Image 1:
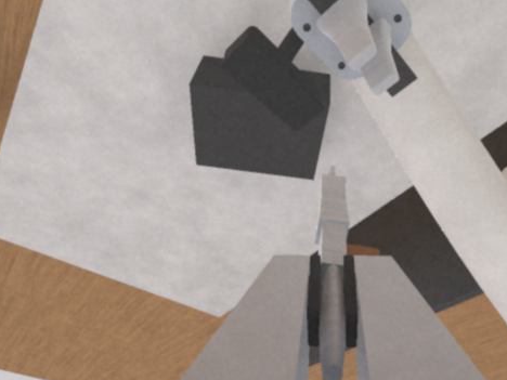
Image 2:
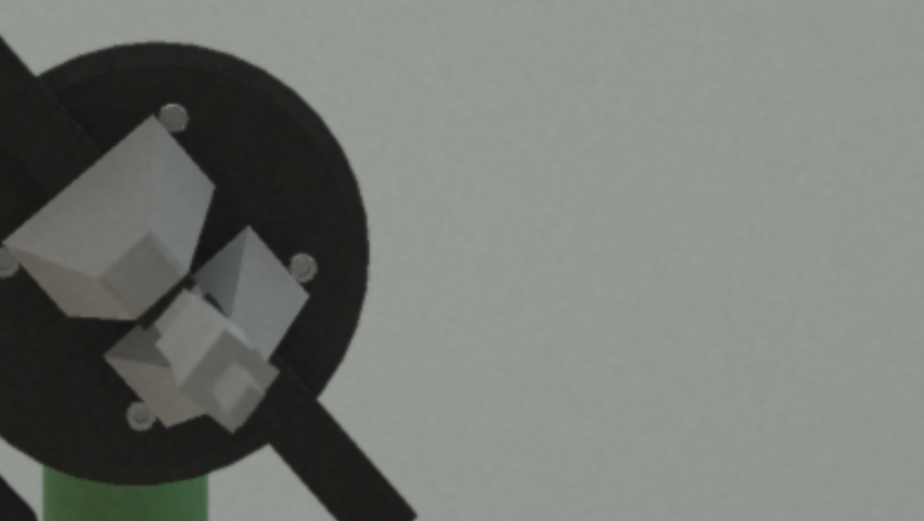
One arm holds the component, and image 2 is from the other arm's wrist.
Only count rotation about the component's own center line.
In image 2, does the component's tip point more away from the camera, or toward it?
toward
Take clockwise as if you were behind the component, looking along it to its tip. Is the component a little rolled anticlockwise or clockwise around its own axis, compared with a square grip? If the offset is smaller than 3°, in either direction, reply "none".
clockwise
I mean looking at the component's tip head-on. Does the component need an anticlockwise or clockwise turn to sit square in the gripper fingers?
clockwise
